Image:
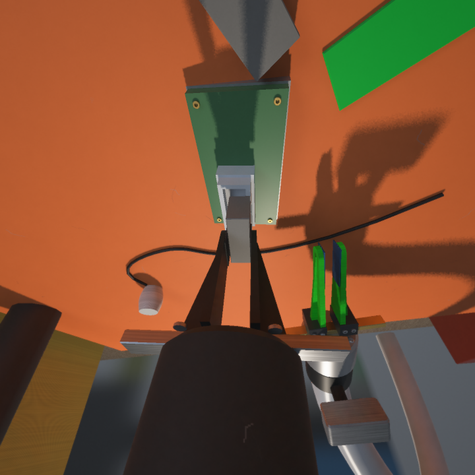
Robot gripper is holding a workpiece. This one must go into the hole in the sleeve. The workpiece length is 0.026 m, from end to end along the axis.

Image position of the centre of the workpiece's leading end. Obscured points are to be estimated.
[241, 219]
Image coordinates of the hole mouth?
[236, 211]
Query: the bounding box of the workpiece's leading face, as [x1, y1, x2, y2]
[230, 196, 250, 238]
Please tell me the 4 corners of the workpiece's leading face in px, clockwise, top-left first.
[230, 196], [249, 196], [250, 238], [234, 238]
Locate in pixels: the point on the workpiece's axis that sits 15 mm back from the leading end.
[240, 232]
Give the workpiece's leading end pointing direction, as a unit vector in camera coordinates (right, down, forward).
[0.06, -0.67, 0.74]
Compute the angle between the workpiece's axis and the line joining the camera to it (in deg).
37.0
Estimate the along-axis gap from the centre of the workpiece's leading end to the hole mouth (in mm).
4.5
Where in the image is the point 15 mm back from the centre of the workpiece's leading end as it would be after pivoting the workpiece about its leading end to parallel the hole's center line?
[239, 234]
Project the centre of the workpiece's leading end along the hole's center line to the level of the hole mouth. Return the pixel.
[241, 214]
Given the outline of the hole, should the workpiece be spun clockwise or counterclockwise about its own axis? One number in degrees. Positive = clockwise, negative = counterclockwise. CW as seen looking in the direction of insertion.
0.1
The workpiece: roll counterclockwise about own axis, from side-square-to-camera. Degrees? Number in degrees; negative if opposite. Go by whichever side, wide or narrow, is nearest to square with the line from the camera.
6.4
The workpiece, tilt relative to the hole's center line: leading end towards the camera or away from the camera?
away
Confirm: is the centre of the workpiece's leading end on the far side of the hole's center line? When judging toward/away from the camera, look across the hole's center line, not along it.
yes
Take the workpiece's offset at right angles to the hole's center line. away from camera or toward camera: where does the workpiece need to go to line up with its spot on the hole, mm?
toward camera, 3.1 mm
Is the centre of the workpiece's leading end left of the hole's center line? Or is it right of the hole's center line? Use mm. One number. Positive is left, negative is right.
-4.5
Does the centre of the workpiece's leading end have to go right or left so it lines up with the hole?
left
